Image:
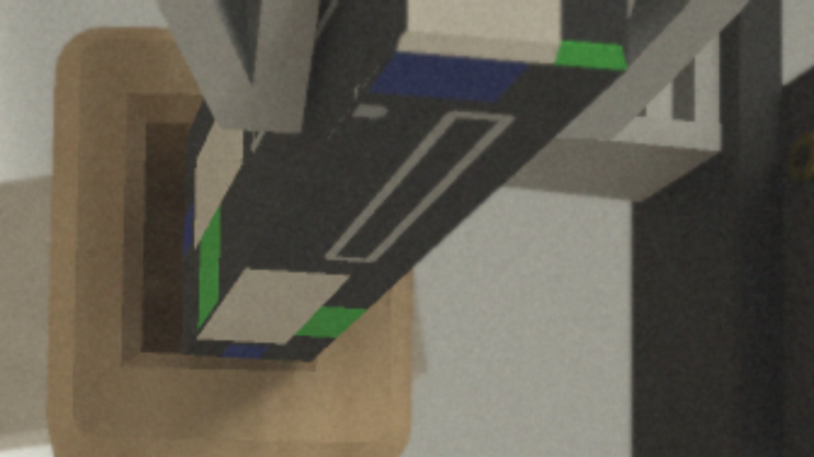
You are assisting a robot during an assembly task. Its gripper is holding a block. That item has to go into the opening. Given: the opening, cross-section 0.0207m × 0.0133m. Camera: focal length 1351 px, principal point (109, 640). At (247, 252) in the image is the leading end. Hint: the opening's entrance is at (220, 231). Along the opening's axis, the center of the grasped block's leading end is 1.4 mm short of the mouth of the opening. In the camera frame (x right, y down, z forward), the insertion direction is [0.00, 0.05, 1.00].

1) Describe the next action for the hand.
Tilt the block's tail end 6.5° left, pivoting on its leading end. Shift the block 2.7 mm left and 1.7 mm away from the camera. Then slide it straight in.
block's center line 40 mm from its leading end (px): (403, 21)
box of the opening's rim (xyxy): [141, 113, 299, 350]
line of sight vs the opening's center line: 20.2°
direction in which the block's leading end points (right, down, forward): [-0.12, 0.04, 0.99]
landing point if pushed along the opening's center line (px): (245, 258)
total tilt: 6.7°
